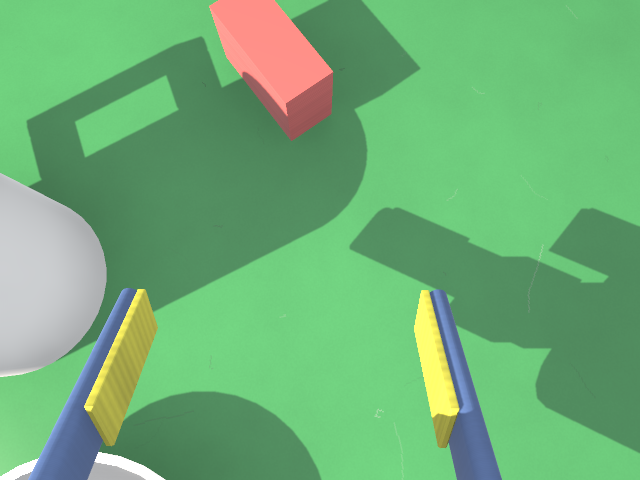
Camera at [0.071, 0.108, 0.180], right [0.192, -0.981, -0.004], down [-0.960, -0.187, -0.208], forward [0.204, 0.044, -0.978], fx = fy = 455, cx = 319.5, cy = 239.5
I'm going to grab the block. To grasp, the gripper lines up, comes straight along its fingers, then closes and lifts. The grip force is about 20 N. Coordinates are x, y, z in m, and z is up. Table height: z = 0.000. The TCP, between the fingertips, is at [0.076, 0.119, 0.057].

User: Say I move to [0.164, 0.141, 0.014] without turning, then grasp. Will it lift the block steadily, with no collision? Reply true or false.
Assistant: true

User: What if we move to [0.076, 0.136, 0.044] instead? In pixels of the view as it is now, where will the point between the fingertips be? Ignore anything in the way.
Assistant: [232, 300]

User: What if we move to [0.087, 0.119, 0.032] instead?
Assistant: [297, 281]

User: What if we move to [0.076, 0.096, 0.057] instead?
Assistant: [370, 325]

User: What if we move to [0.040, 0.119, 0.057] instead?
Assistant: [254, 452]
